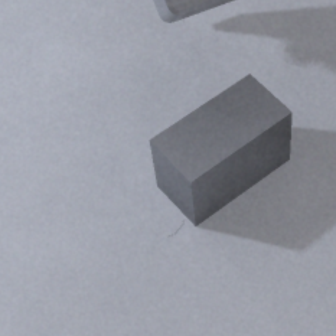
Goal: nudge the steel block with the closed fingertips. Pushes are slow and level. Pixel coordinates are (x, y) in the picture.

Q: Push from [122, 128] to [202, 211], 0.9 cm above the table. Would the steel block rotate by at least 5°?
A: Yes
